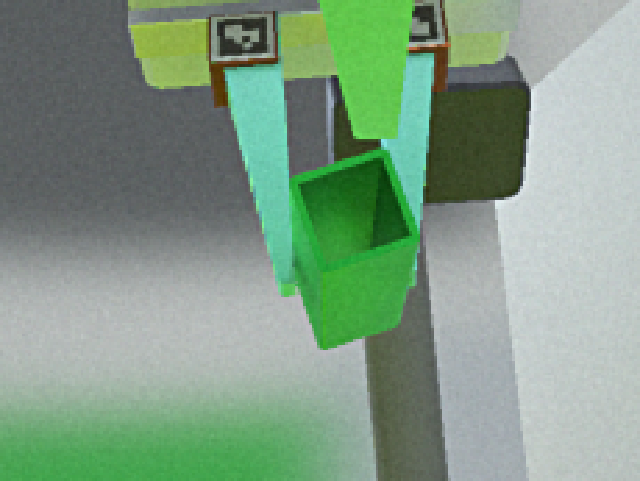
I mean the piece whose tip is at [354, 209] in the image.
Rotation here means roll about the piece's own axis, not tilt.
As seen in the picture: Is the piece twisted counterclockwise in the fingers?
Yes
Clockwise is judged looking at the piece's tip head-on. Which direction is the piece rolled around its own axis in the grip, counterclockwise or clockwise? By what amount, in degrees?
Counterclockwise, 15 degrees
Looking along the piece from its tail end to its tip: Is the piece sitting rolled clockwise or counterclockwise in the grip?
Clockwise
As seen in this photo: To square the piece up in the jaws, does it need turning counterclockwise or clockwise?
Clockwise
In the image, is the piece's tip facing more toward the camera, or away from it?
Toward
